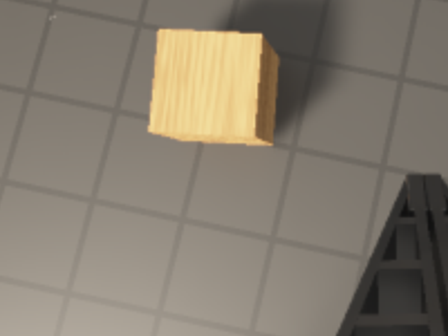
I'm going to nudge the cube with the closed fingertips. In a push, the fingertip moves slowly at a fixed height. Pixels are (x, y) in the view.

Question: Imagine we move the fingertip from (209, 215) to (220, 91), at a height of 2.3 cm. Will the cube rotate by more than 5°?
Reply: No.

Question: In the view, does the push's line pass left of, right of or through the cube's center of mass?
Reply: Through it

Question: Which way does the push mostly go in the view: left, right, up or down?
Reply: up
